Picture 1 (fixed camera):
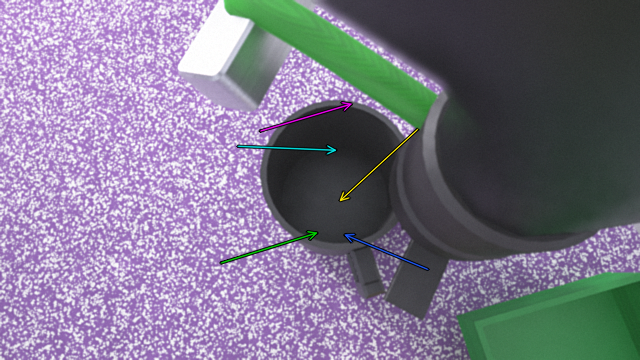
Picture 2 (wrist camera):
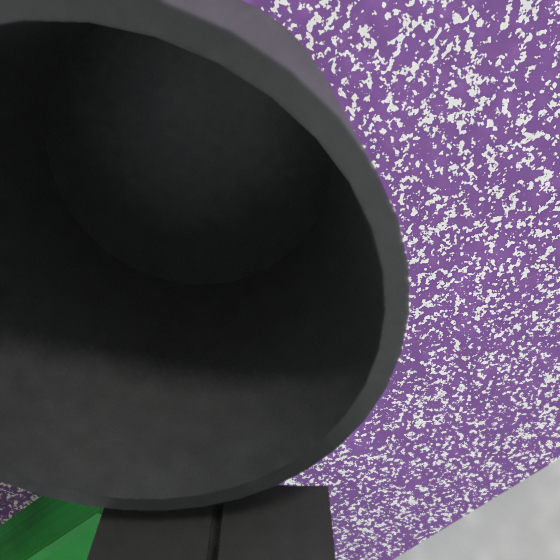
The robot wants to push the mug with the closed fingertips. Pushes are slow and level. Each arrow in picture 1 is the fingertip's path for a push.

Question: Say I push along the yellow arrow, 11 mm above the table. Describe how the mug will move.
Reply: It slides along with almost no turn.
